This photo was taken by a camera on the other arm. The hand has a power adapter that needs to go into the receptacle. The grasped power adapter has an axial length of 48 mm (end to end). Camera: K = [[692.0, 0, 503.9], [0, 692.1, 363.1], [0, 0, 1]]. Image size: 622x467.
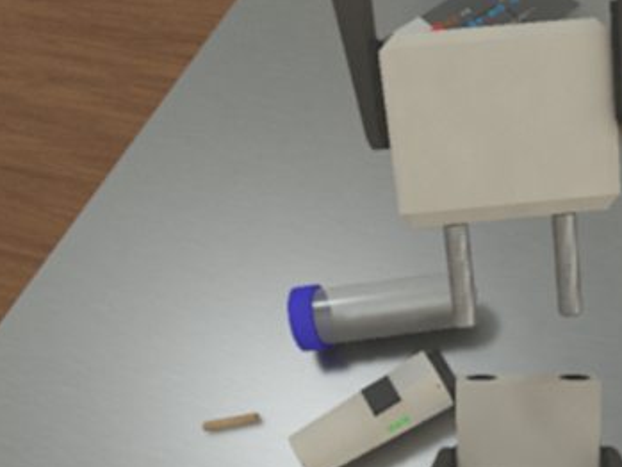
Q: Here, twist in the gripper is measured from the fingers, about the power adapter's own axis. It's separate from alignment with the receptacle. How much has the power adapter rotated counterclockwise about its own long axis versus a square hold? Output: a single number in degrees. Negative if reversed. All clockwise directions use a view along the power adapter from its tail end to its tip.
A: 17

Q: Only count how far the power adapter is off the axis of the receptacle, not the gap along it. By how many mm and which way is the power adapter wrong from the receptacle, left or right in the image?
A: 2 mm left

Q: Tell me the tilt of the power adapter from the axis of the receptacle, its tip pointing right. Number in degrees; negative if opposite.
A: 5

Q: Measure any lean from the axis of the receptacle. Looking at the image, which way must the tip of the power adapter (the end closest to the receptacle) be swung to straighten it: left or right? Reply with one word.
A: left

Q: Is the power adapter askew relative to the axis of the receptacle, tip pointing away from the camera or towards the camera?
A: Away

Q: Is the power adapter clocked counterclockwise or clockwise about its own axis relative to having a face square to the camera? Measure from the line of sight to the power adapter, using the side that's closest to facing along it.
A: Counterclockwise

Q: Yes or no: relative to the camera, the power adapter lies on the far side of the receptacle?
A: No

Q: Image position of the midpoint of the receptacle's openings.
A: (528, 377)

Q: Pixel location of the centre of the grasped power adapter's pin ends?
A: (518, 320)

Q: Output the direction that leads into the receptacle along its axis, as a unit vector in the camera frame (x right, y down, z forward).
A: [0.00, 0.98, 0.18]

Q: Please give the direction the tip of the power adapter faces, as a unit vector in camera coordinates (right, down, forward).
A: [0.09, 0.97, 0.24]

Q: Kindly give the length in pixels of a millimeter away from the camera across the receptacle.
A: 1.0

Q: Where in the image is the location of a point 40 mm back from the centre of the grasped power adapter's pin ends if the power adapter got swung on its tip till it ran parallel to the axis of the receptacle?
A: (519, 86)

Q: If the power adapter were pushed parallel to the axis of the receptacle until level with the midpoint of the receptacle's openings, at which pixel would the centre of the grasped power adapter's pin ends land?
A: (518, 392)
